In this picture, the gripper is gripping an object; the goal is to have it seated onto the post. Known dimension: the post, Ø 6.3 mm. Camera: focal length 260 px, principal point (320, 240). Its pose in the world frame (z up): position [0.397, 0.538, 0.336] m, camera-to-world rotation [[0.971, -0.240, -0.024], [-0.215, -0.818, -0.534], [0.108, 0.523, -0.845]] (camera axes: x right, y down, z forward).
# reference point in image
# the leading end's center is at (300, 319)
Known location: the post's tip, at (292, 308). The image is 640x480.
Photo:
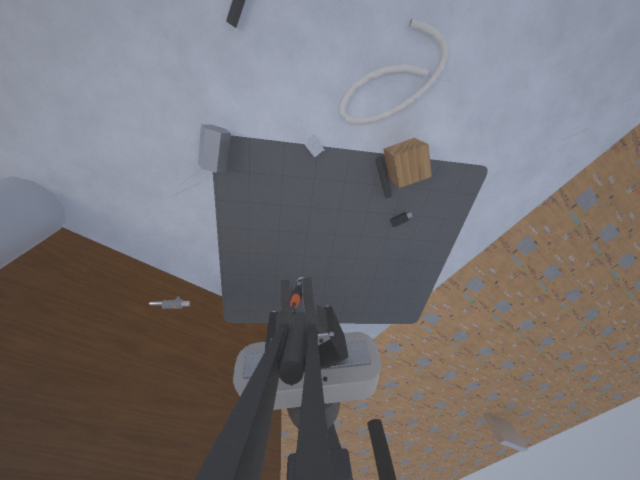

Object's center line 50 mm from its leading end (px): (292, 363)
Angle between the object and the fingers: 9 deg
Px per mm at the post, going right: 1.5
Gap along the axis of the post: 12.5 mm
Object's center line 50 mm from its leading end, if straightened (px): (290, 363)
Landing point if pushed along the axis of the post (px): (301, 312)

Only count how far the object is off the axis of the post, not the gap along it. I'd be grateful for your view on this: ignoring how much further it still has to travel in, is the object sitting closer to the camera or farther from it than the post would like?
farther

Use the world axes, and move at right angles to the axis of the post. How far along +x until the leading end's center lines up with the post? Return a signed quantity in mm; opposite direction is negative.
-5.2

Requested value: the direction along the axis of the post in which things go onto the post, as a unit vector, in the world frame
[0.00, -0.48, -0.88]

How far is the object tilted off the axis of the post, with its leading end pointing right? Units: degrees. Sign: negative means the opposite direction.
-1

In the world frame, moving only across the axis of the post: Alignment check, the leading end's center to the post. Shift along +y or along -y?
+y

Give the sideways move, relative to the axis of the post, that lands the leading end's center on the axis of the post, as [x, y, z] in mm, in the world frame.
[-5.2, 3.6, -2.0]

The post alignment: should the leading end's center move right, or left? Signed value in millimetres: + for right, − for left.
-6.5

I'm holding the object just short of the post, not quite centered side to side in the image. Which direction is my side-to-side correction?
Leftward.
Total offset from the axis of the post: 6.6 mm
